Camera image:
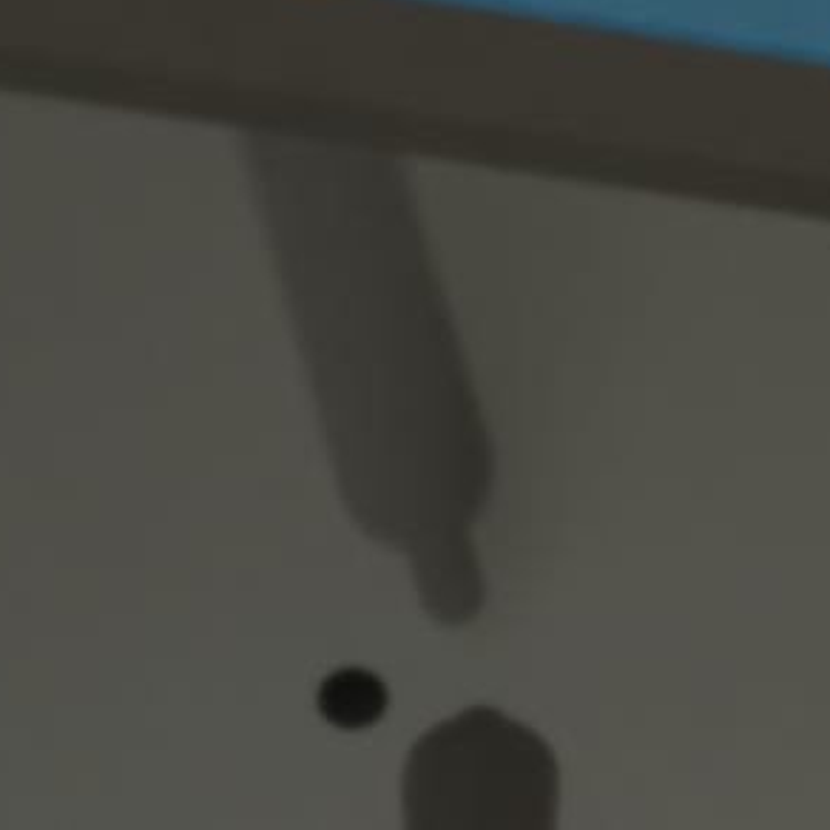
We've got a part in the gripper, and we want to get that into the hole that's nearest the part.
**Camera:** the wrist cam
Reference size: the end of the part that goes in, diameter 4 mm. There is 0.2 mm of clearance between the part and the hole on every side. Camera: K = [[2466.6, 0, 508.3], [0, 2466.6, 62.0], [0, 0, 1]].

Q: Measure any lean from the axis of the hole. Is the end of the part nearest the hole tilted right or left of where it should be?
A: right
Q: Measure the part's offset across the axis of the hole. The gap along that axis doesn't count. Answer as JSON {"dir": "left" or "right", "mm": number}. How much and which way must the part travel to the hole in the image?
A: {"dir": "left", "mm": 7.7}
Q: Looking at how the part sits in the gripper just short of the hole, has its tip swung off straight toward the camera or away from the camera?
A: Its tip has swung 3° toward the camera.
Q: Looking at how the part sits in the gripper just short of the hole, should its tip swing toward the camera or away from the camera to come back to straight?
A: Its tip should swing 3° away from the camera.
